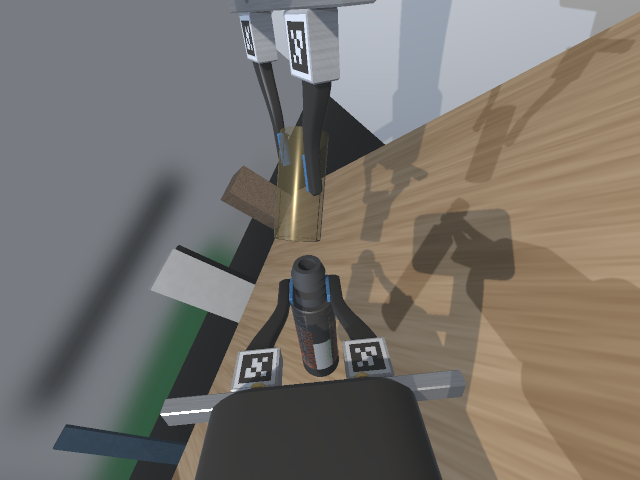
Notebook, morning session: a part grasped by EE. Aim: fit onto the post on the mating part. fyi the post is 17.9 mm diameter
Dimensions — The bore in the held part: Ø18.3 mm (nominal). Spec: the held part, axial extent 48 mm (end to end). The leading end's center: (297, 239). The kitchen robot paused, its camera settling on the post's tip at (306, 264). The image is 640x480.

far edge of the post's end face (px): (305, 255)
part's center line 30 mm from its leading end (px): (301, 173)
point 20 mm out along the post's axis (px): (302, 232)
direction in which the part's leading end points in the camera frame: [-0.08, 0.99, 0.09]
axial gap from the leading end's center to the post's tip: 17 mm
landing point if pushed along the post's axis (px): (301, 265)
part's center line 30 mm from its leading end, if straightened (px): (287, 181)
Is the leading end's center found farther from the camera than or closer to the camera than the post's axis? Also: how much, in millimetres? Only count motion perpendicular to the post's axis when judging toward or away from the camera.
closer, 1 mm
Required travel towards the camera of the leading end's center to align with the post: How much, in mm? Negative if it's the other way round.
-1
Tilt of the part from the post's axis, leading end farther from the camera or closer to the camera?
closer
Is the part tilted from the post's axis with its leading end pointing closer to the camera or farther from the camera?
closer
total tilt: 35°
